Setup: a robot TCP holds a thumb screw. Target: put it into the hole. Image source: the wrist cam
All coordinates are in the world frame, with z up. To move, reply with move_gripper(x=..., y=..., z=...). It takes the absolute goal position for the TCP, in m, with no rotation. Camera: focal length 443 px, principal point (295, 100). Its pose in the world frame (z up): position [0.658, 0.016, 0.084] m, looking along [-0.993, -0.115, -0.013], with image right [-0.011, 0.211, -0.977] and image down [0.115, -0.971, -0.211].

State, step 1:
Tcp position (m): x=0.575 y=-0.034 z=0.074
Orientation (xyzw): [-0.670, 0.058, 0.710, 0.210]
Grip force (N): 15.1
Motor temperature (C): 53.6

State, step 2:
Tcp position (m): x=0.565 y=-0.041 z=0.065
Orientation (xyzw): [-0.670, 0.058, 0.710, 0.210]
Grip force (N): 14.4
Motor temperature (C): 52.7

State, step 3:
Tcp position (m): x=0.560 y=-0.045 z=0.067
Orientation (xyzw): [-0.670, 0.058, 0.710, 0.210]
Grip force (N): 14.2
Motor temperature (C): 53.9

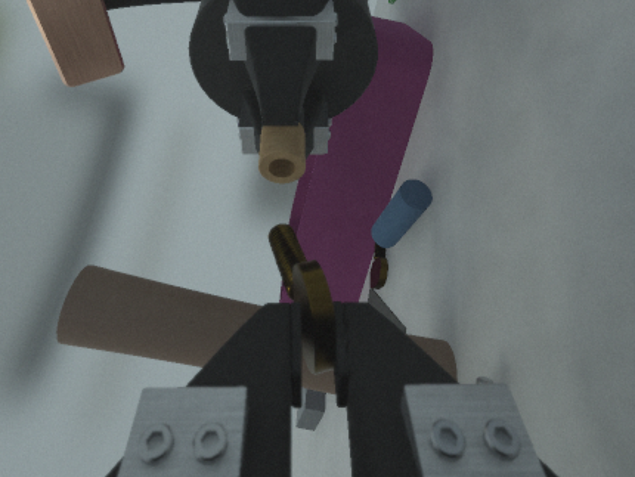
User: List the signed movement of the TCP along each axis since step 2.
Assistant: x=-0.005 y=-0.004 z=0.002
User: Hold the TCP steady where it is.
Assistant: move_gripper(x=0.560, y=-0.045, z=0.067)
